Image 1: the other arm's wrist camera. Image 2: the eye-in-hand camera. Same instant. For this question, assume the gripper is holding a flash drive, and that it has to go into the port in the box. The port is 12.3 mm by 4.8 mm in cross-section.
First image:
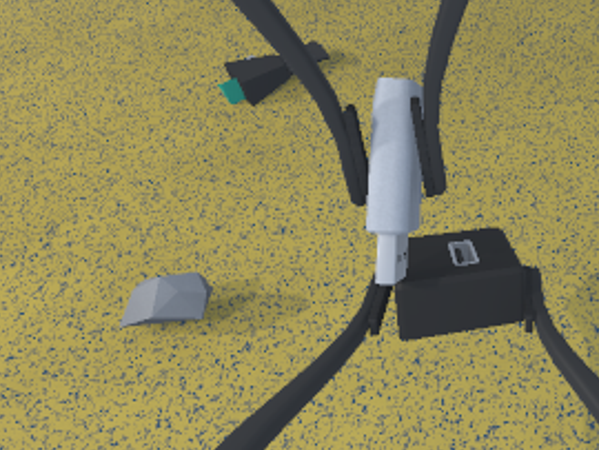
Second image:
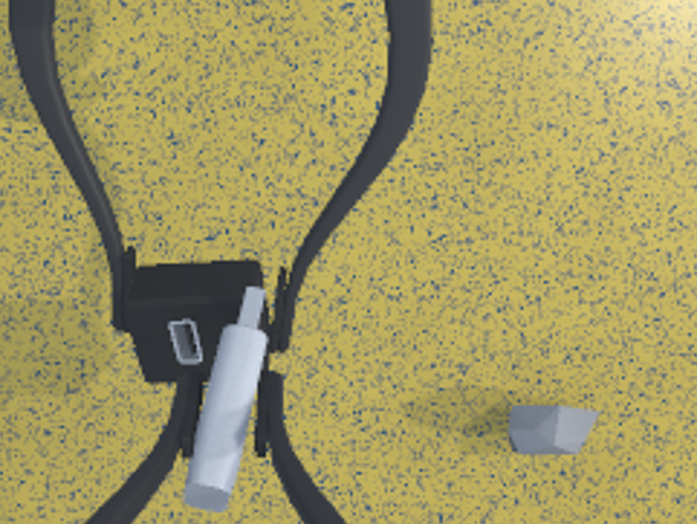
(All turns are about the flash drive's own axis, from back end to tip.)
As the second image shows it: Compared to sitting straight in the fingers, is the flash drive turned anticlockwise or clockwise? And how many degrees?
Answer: 9 degrees clockwise
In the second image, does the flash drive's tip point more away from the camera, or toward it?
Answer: away
